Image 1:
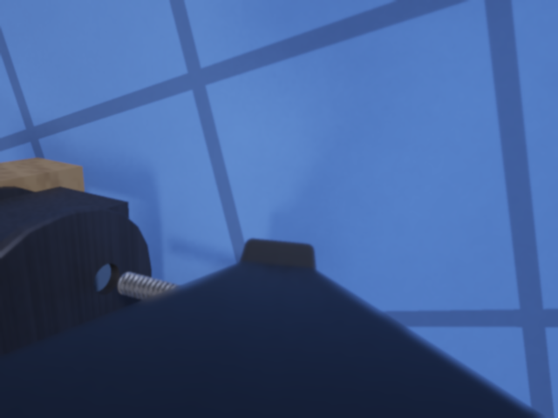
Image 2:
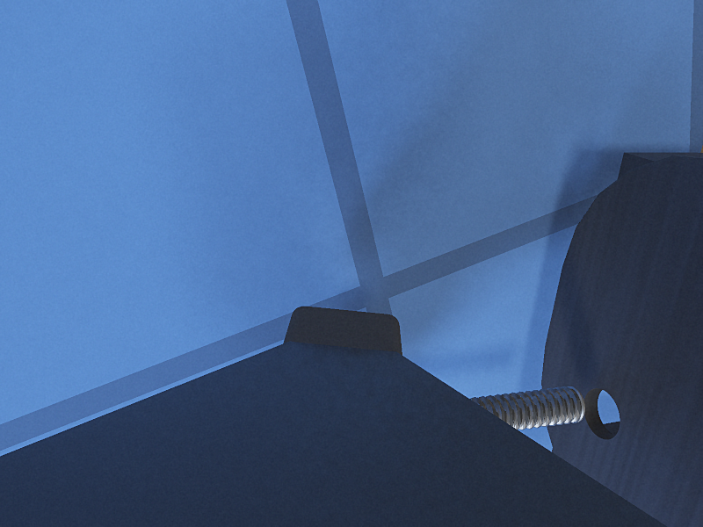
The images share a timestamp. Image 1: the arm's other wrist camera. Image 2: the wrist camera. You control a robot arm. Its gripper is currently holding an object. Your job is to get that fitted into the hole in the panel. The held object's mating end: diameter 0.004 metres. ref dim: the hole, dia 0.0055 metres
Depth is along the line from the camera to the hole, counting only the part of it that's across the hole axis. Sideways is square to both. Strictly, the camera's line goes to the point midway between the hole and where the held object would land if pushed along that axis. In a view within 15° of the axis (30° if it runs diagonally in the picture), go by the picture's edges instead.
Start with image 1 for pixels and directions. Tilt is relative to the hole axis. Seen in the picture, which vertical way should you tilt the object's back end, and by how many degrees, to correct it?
Down, 2.4°
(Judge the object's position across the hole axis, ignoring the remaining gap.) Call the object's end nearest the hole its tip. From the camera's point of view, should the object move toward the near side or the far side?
Toward the near side.
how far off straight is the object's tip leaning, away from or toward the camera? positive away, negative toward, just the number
-2.3°
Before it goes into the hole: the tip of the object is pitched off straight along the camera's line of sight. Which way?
Toward the lens
